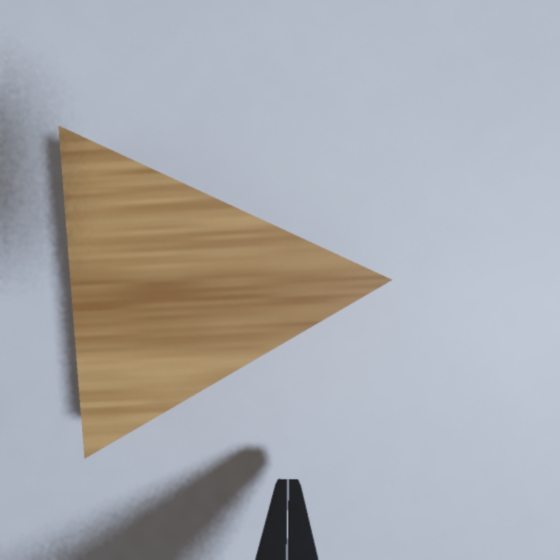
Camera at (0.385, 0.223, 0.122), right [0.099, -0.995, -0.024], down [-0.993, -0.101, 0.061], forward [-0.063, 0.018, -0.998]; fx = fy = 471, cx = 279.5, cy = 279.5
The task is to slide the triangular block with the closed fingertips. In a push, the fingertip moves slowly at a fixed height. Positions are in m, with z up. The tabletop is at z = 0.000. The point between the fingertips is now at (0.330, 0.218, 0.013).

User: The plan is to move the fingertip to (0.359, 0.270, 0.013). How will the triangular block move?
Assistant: It slides, and turns clockwise by about 35° (seen from above).

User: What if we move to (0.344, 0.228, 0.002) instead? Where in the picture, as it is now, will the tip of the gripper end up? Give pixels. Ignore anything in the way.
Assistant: (253, 404)

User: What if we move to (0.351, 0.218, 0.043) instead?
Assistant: (299, 450)

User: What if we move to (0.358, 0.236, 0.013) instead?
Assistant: (221, 361)
